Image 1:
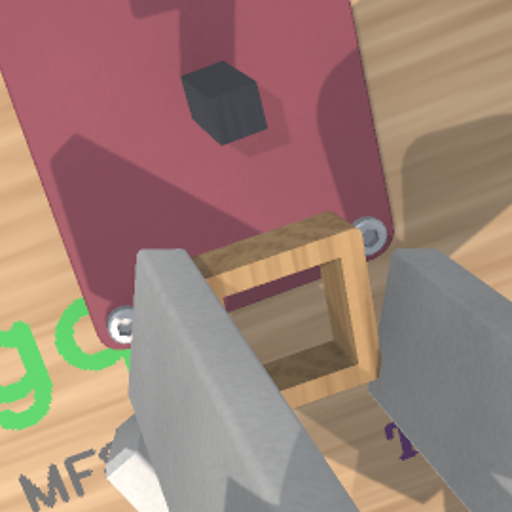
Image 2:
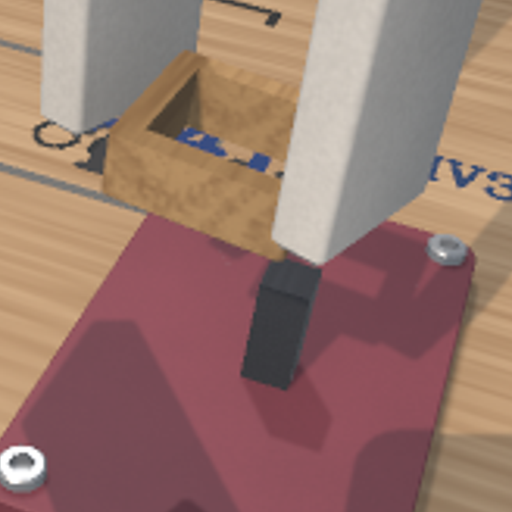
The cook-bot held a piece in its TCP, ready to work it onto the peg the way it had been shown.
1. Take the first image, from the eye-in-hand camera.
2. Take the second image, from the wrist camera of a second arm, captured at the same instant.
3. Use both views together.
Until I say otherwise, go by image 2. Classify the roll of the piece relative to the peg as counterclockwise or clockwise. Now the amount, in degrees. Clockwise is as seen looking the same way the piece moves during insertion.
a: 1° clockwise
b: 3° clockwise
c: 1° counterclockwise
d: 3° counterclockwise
b
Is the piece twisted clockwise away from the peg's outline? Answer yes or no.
Yes
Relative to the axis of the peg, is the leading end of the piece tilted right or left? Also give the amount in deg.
Left, 3°
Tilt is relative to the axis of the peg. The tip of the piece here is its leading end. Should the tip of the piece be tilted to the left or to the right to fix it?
The tip should be tilted to the right.
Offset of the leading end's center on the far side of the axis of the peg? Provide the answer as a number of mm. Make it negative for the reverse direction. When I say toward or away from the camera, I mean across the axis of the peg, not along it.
-17
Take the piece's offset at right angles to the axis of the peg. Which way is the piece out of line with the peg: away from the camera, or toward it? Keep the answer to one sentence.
It is out of line toward the camera.
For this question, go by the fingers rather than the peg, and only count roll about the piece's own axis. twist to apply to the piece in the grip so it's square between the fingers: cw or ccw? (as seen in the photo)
cw
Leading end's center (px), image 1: [269, 309]
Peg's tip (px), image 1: [238, 114]
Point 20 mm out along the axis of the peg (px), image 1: [282, 147]
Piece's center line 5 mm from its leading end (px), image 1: [283, 323]
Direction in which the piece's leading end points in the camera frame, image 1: [-0.17, -0.41, 0.90]
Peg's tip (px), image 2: [291, 276]
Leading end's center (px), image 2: [223, 179]
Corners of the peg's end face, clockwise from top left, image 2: [273, 254], [322, 269], [310, 299], [259, 284]
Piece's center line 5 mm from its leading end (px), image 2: [232, 143]
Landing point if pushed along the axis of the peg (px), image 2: [195, 341]
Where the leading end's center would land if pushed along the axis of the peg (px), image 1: [219, 245]
